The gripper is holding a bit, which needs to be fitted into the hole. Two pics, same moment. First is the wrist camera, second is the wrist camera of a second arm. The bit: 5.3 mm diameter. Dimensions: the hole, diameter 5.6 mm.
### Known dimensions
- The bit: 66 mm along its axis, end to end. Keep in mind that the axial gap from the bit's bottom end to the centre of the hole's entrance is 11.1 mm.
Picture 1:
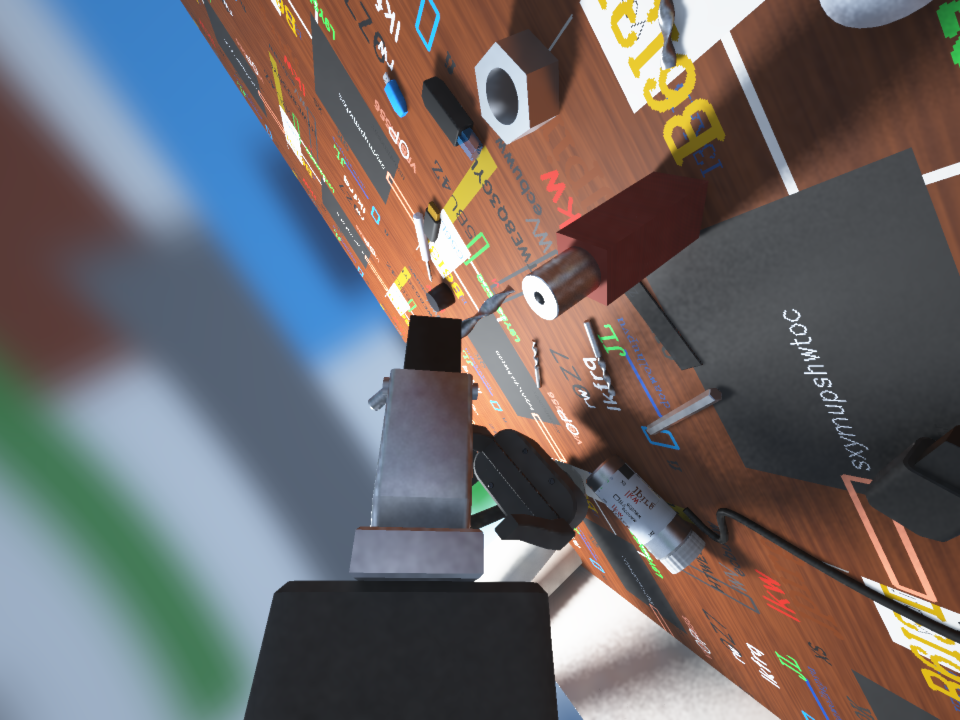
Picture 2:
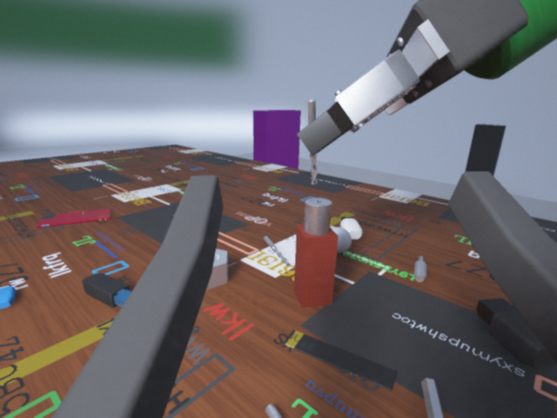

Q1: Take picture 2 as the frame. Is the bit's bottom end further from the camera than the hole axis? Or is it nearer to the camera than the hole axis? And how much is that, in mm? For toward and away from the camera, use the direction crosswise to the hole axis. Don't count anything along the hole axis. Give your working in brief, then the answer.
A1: Picture 2: leading end at (314, 183), hole at (318, 201)
Picture 1: leading end at (511, 288), hole at (539, 298)
Let g be the gap along the axis, d the offset away from picture 2's camera, and s the offset to the right in picture 2
s ≈ -4.2 mm
In picture 2 it looks 13.6 mm out along the axis: 0.95 g + 0.3 d = 13.6
In picture 1 it looks 6.0 mm out along the axis: 0.87 g - 0.44 d - 0.23 s = 6.0
Solving: g = 11.0 mm, d = 10.4 mm
Answer: 10.4 mm further

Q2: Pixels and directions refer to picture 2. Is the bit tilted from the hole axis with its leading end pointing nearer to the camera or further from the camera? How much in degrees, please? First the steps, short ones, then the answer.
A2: If it were straight, the bit would be seen about 75° from end-on
It's seen about 55° from end-on
Its tail end leans 75 - 55 = 20° nearer to the camera, so its leading end points further from the camera
Answer: 20° further

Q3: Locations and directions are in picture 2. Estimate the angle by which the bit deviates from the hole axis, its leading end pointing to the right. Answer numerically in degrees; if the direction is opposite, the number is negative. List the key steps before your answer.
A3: Leading end at (314, 183)
50 mm back along its center line: (312, 122)
If it were straight, that would be at (318, 115)
The difference has a component of 5.1 px to the left
At about 1.45 px/mm, that's 5.1 / 1.45 = 3.5 mm
Its tail end leans asin(3.5 / 50) = 4° that way, so its leading end points to the right
Answer: 4
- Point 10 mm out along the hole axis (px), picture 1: (519, 311)
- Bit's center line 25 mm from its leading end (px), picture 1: (457, 333)
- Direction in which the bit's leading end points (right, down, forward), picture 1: [0.77, -0.64, -0.05]
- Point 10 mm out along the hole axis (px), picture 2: (319, 188)
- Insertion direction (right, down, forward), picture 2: [-0.02, 0.94, 0.33]
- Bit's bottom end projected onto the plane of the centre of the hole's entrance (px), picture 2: (313, 197)
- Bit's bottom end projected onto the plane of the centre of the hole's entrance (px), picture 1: (534, 273)
